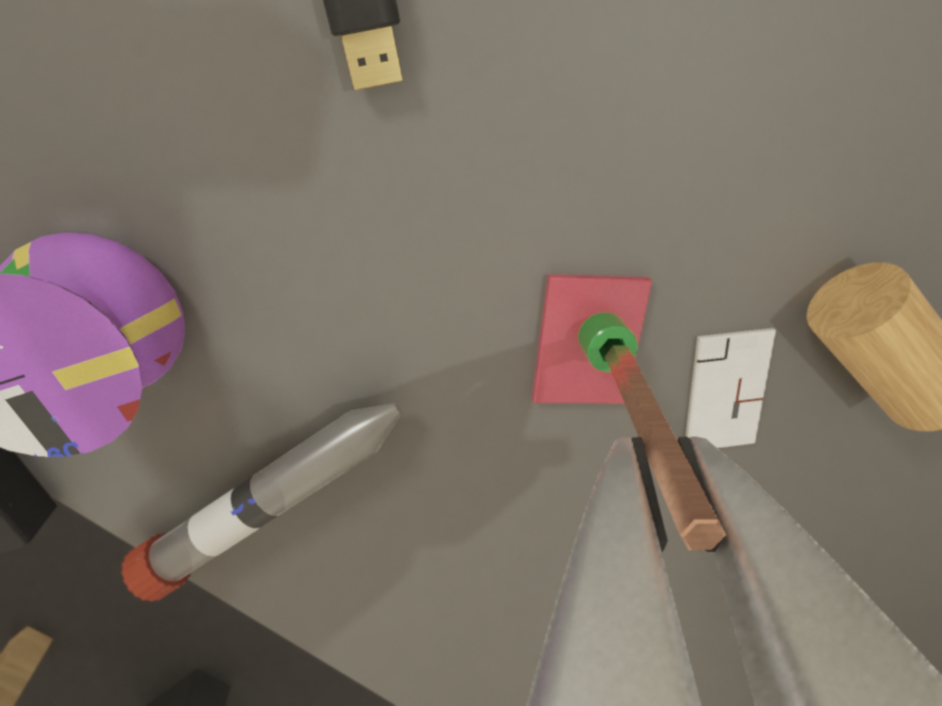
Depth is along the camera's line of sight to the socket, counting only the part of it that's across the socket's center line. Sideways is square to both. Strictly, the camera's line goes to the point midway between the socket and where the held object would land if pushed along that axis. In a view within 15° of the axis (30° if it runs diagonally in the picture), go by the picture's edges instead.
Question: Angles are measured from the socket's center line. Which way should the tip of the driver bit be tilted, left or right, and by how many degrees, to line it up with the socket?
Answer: Left, 5.1 degrees

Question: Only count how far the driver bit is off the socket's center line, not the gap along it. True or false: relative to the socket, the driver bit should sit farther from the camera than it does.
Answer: False

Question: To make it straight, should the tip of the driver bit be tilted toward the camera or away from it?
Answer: The tip should be tilted 4.8° toward the camera.

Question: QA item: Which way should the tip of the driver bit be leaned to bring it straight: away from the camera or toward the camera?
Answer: The tip should be leaned 4.8° toward the camera.

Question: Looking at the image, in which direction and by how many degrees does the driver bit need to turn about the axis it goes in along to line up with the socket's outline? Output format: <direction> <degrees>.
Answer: clockwise 5.1

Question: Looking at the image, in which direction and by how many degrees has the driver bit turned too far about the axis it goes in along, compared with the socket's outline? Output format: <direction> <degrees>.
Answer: counterclockwise 5.1
